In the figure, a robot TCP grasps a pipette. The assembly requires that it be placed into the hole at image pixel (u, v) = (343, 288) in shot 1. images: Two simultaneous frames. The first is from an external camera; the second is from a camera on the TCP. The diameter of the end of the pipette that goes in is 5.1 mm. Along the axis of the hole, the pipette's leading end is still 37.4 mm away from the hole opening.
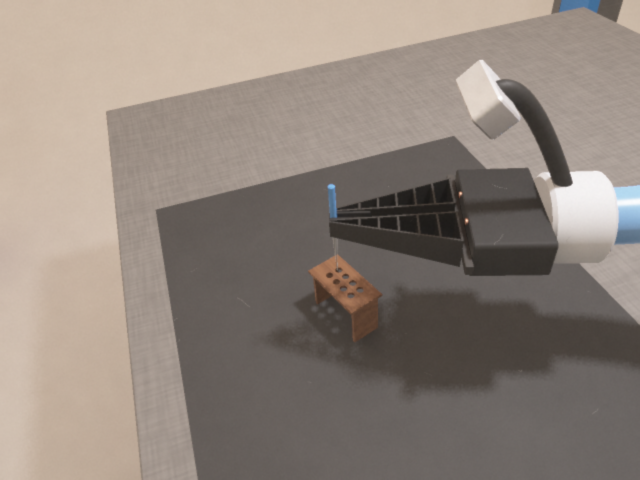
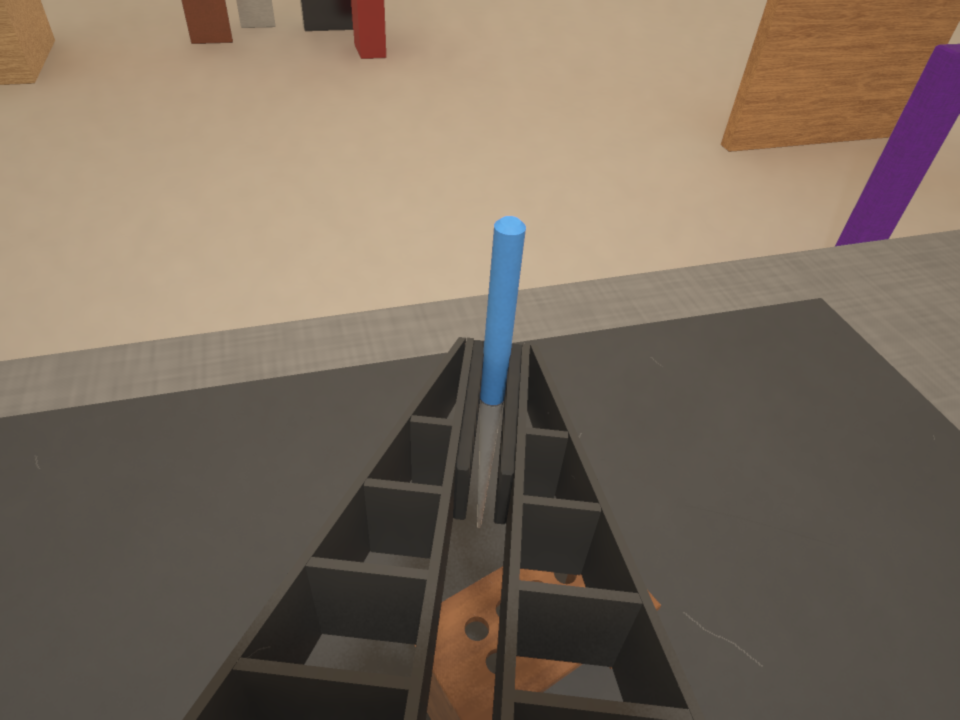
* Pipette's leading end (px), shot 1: (337, 270)
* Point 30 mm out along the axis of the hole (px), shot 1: (342, 266)
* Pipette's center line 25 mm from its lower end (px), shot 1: (335, 250)
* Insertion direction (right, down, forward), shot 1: [0.07, 0.73, 0.68]
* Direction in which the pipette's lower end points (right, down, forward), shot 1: [0.07, 0.73, 0.68]
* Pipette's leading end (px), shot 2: (478, 526)
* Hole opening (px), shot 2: (507, 609)
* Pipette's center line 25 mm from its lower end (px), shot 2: (484, 470)
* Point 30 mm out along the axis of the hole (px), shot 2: (517, 558)
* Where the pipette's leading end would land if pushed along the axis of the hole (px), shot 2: (472, 593)
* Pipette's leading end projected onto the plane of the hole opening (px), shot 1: (339, 297)
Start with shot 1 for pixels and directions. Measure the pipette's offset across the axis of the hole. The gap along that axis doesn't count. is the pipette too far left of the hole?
yes
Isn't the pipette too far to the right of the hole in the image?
No
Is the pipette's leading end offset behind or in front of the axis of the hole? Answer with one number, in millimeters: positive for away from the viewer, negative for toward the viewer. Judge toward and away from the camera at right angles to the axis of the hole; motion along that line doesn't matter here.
-11
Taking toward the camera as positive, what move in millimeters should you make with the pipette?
-11 mm
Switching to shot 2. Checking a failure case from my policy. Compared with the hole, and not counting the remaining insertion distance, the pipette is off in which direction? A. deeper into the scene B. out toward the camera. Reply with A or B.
A
